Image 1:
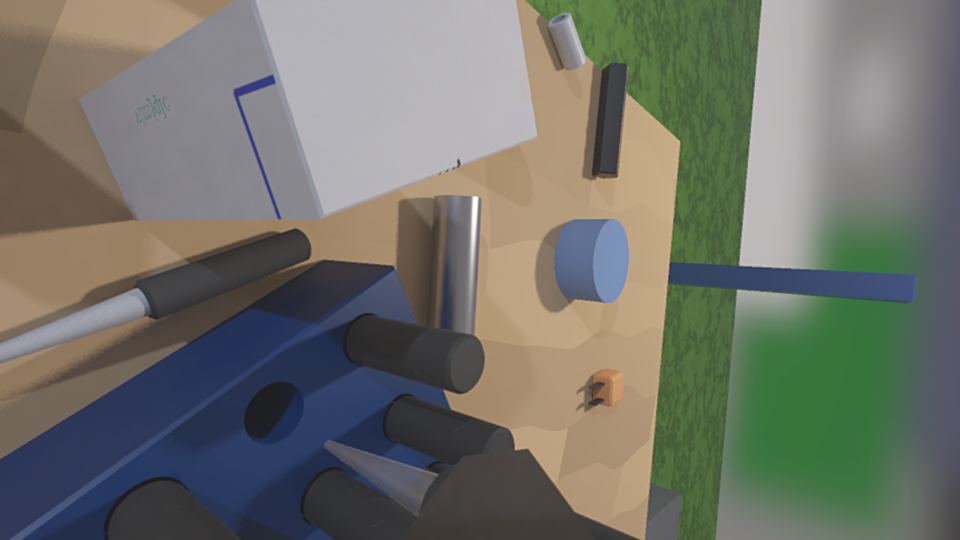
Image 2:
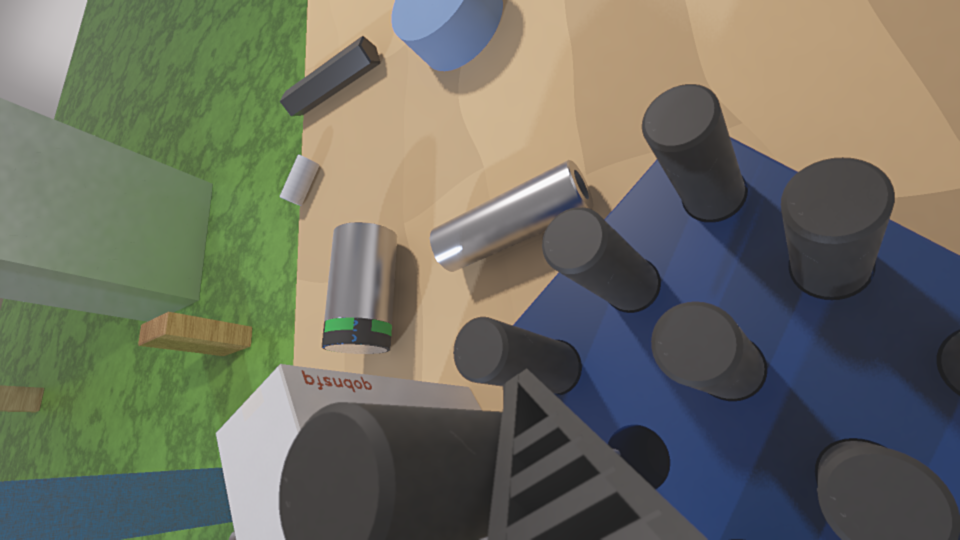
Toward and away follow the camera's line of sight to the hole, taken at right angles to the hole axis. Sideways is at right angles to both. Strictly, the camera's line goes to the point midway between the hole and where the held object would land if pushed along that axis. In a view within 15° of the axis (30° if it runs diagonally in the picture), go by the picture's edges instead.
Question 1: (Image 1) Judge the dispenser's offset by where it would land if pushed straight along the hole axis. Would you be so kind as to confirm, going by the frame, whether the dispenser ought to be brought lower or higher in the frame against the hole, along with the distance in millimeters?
Higher, 1.2 mm

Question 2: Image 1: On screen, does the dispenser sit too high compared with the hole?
No

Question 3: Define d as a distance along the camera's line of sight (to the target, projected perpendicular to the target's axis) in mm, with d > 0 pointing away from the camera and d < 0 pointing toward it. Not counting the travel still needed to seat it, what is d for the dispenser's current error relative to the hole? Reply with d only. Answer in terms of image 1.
2.6

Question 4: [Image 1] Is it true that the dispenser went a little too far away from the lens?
Yes
